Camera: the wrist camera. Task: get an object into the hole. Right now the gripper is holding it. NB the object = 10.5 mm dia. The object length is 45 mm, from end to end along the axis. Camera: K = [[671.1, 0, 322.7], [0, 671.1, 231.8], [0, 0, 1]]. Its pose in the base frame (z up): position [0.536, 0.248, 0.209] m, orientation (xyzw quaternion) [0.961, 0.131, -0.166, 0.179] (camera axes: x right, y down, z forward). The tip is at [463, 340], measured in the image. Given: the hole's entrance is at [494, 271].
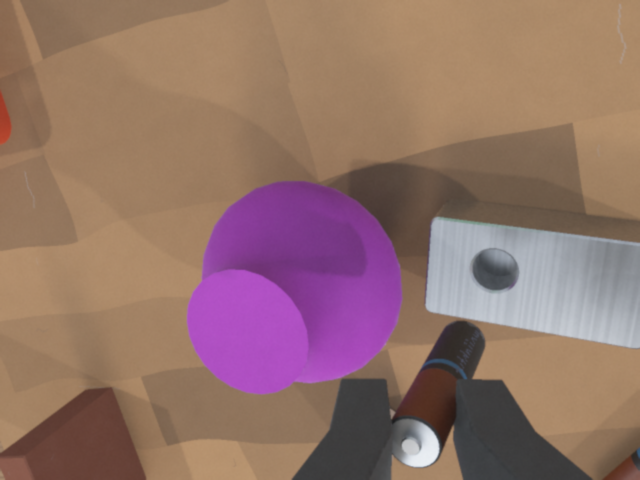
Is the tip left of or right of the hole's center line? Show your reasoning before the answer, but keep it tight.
Tip at [463, 340], hole at [494, 271]
Gap along the axis ≈ 44.3 mm
Pushed straight in, it lands at [490, 273]
Its miss has a component of 2.2 px left
Scale that way ≈ 3.53 px/mm
Offset = 2.2 / 3.53 = 0.6 mm
Answer: Left

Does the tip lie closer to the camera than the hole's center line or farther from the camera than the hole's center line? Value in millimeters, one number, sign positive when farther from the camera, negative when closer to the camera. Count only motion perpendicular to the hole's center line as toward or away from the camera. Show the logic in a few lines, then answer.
Tip at [463, 340], hole at [494, 271]
Gap along the axis ≈ 44.3 mm
Pushed straight in, it lands at [490, 273]
Its miss has a component of 3.6 px farther from the camera
Scale that way ≈ 3.16 px/mm
Offset = 3.6 / 3.16 = 1.1 mm
Answer: +1.1

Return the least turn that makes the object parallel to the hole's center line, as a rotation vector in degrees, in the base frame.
[1, 2, 0]

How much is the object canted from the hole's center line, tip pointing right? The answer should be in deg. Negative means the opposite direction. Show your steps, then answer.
Tip at [463, 340]
30 mm back along its center line: [431, 403]
If it were straight, that would be at [435, 408]
The difference has a component of 5.0 px left
At about 5.28 px/mm, that's 5.0 / 5.28 = 0.9 mm
Its rear end leans asin(0.9 / 30) = 2° that way, so its tip points right
Answer: +2

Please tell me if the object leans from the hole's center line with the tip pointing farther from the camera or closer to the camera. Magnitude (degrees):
1° farther

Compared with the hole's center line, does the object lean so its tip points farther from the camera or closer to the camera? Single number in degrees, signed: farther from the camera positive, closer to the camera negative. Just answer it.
+1

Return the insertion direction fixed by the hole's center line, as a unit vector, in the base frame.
[0.00, 0.00, -1.00]

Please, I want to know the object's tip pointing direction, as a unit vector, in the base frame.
[0.03, -0.02, -1.00]

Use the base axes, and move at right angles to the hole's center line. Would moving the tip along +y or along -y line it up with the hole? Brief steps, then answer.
Move right ≈ 0.6 mm, along [1.00, -0.06, 0.00]
Move farther from the camera ≈ -1.1 mm, along [-0.06, -1.00, 0.00]
y: 0.6 × -0.06 + -1.1 × -1.0 = 1.1 mm
Answer: +y

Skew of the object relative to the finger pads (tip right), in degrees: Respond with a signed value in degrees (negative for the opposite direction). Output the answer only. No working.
+21
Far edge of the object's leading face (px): [456, 357]
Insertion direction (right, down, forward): [0.37, -0.30, 0.88]
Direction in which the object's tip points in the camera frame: [0.39, -0.27, 0.88]
